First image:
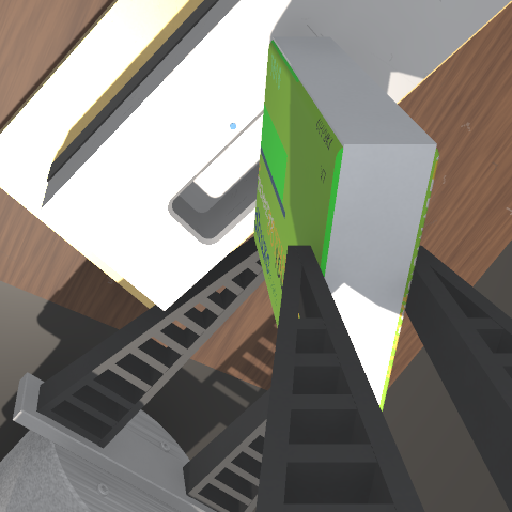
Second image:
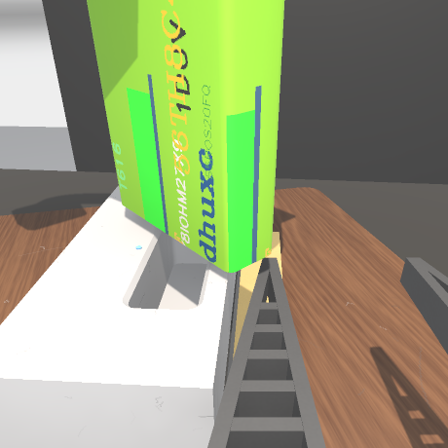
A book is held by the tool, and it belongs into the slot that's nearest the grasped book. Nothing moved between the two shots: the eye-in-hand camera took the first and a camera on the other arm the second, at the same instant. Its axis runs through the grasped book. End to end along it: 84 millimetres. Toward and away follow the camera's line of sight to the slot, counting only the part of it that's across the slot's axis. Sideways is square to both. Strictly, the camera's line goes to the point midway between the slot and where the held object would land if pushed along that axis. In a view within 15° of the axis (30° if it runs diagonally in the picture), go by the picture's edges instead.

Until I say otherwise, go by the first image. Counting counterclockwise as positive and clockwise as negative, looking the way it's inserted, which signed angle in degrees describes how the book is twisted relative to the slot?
44°

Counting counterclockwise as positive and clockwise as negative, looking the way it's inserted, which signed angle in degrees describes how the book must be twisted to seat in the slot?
-44°

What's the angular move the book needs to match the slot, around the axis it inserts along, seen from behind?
44 degrees clockwise

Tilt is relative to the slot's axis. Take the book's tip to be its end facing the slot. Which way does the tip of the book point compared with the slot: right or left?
Right

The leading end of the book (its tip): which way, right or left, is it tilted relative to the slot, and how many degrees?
Right, 3°

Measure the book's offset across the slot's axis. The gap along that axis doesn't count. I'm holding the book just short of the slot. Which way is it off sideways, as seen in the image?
Right.

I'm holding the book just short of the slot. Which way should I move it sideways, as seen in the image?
Left.

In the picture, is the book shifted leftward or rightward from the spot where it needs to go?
It's shifted rightward.
